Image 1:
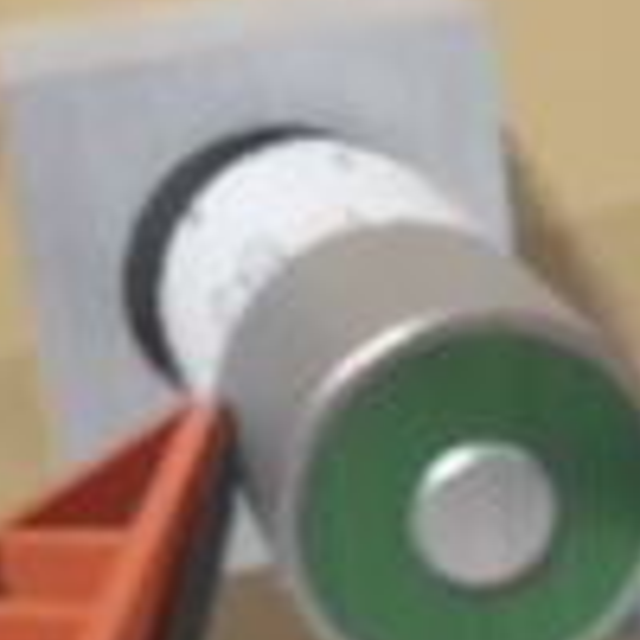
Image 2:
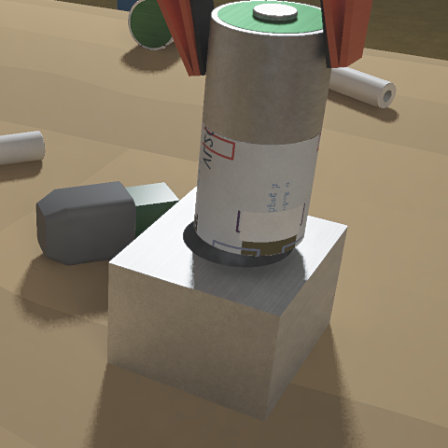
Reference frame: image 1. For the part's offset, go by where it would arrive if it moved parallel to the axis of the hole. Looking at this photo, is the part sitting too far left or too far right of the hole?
It's sitting too far right.
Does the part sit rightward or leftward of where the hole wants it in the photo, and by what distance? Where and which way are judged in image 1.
Rightward, 3 mm
